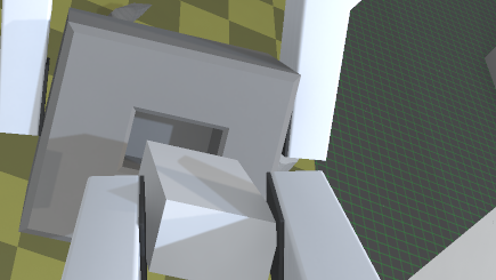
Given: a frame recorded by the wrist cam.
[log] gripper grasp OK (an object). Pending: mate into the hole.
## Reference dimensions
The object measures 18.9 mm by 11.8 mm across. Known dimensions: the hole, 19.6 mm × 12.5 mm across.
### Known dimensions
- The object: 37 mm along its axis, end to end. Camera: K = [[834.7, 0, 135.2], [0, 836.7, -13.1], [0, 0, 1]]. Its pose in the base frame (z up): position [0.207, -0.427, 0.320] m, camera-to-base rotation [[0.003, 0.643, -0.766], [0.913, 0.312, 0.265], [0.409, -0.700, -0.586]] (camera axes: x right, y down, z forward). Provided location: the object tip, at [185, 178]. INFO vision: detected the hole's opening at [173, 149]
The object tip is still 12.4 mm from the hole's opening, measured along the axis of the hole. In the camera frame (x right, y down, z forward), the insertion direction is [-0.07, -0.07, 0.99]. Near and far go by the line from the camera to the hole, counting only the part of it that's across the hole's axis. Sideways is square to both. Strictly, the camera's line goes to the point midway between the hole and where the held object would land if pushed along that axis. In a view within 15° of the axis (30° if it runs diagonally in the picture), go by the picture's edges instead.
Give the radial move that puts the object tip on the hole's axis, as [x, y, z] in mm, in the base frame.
[-1.4, -1.8, 1.5]
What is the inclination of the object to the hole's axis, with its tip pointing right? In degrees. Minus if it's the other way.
0
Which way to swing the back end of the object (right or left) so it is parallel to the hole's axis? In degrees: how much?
0 deg
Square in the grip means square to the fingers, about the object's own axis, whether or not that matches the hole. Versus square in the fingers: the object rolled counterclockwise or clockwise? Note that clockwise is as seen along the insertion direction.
Clockwise
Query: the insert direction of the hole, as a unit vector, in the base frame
[-0.81, 0.18, -0.56]
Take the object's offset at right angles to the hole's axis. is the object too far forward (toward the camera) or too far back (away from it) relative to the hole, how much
too far back, 2.7 mm
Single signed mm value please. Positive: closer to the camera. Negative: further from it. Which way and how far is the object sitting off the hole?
-2.7
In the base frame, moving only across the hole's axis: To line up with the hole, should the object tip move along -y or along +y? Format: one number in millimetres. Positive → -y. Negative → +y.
1.8
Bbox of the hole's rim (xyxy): [122, 111, 223, 187]
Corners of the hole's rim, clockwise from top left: [135, 111], [223, 131], [210, 187], [122, 167]
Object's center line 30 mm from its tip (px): [208, 232]
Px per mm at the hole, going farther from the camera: 4.5
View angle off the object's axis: 18 deg
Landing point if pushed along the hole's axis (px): [177, 161]
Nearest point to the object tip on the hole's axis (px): [180, 165]
